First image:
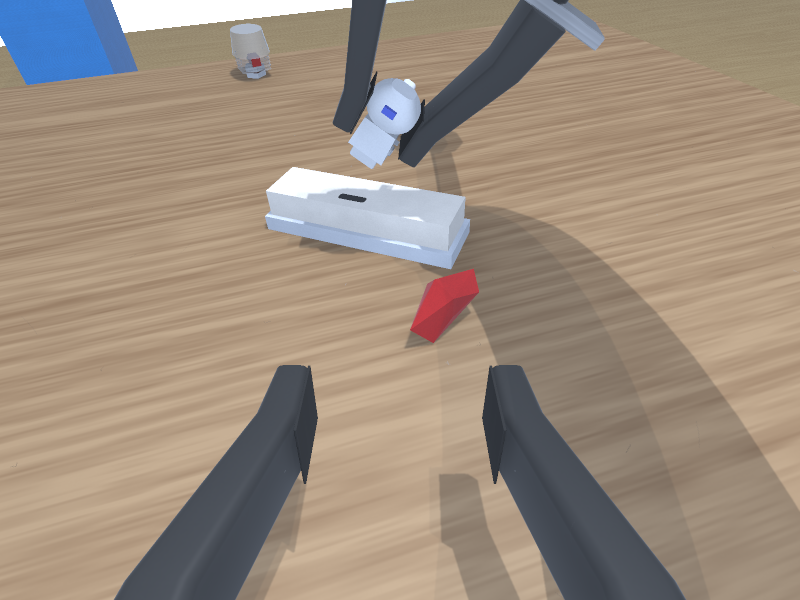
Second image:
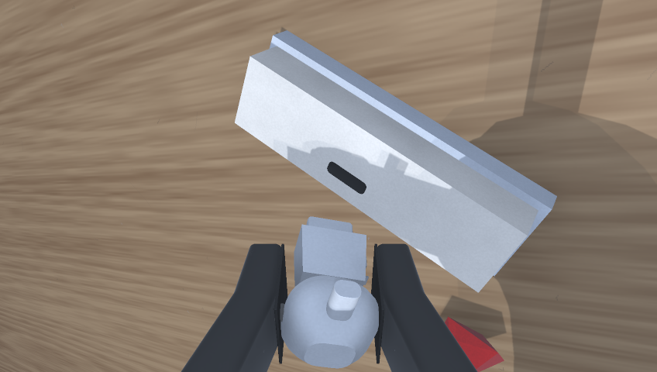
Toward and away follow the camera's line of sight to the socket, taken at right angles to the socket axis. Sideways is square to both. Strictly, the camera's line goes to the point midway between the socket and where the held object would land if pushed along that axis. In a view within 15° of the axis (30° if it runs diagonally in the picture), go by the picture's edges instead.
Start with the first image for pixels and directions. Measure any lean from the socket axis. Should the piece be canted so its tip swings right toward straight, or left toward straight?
Right

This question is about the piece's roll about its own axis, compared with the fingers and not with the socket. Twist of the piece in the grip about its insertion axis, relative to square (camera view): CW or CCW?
CW

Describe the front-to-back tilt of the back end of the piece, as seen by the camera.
Leaning toward the camera

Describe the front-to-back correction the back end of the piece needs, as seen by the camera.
Leaning away from the camera

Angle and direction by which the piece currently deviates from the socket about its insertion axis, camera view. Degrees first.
5° counterclockwise

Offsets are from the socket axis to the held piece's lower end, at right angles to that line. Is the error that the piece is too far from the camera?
No

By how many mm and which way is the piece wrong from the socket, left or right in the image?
7.5 mm right
